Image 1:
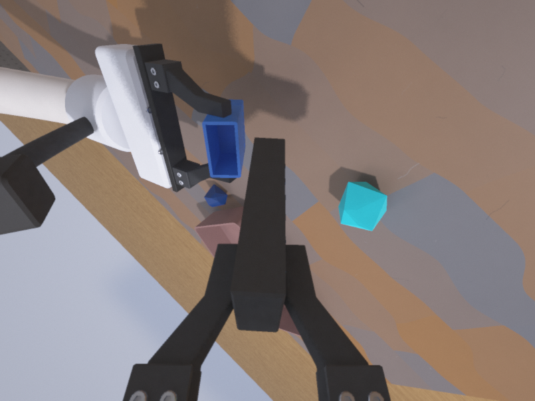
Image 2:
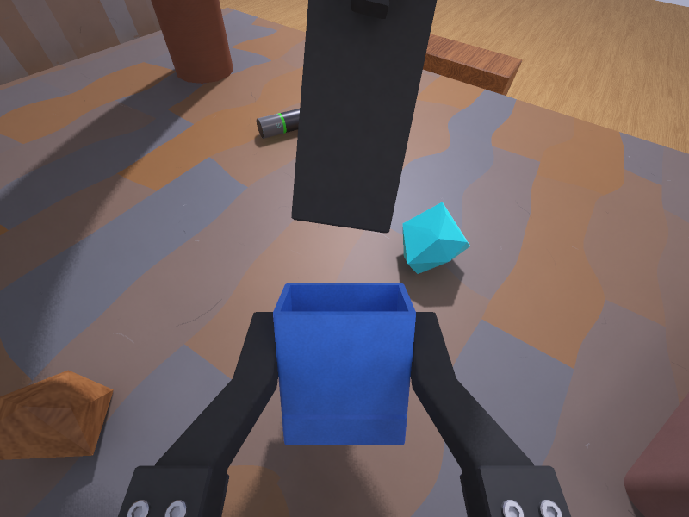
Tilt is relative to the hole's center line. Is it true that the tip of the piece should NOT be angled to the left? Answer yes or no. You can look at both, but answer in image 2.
yes
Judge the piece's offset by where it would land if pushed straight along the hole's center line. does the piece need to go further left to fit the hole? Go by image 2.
no
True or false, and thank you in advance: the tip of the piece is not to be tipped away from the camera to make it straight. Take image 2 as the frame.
True
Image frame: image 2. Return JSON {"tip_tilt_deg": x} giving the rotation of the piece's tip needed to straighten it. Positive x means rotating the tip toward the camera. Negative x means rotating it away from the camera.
{"tip_tilt_deg": 2.9}
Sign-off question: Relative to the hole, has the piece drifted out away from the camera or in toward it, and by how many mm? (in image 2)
Out away from the camera, 31.0 mm
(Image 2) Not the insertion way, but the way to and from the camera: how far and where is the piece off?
31.0 mm too far from the camera
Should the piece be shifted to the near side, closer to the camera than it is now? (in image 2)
Yes
